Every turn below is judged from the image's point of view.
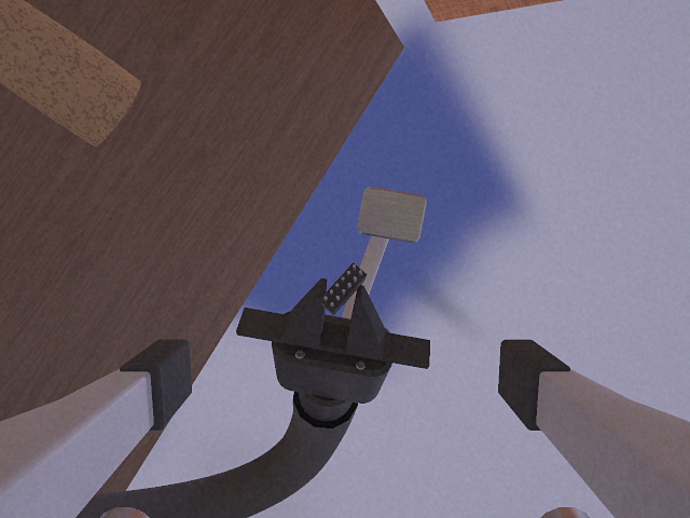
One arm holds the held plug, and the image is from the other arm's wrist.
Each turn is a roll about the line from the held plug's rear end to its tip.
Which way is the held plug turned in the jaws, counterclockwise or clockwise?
Clockwise
